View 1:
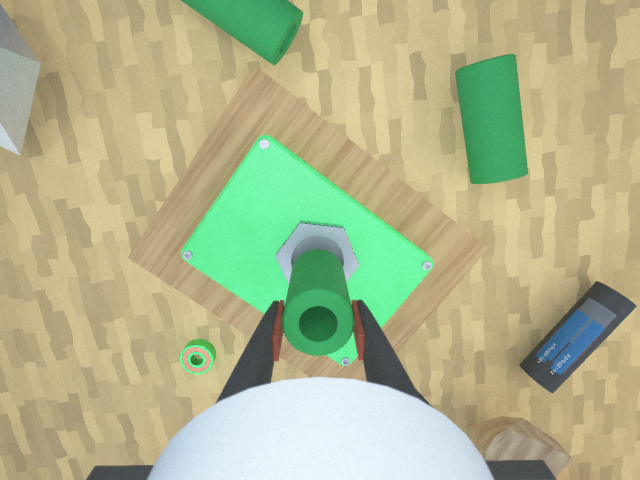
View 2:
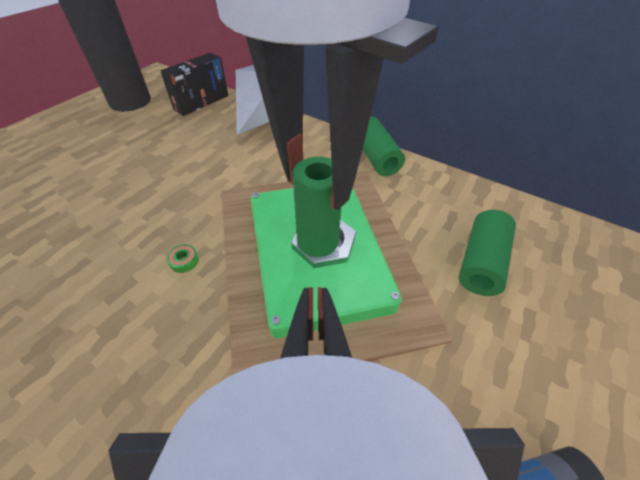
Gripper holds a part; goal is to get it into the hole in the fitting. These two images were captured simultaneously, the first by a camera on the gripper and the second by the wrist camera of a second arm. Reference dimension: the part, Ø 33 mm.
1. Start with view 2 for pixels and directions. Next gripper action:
Move the part 5 mm right and 6 mm farther from the camera. Then slide it straight in.
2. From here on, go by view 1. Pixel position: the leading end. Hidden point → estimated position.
(317, 274)
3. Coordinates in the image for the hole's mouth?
(317, 261)
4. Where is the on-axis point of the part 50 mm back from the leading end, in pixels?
(318, 307)
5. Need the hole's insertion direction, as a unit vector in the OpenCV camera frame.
[-0.01, -0.23, 0.97]
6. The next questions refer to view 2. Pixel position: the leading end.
(317, 240)
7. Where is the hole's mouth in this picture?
(324, 236)
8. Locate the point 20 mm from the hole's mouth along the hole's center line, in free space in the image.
(324, 219)
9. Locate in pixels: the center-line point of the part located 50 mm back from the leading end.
(318, 193)
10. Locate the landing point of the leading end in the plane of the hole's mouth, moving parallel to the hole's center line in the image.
(317, 242)
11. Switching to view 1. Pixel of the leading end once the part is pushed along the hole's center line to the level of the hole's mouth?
(317, 273)
